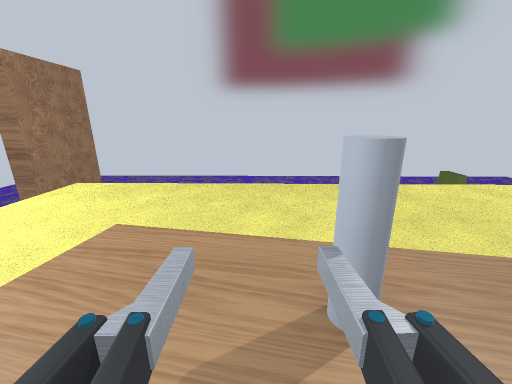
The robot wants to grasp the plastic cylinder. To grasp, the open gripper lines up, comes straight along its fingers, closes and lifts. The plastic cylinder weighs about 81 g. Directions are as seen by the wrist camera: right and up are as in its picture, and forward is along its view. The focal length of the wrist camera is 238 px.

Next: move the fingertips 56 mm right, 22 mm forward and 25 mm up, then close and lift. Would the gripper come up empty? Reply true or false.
false

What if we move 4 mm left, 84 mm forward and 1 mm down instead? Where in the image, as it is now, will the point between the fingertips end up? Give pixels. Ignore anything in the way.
(250, 232)

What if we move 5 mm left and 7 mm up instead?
(246, 244)
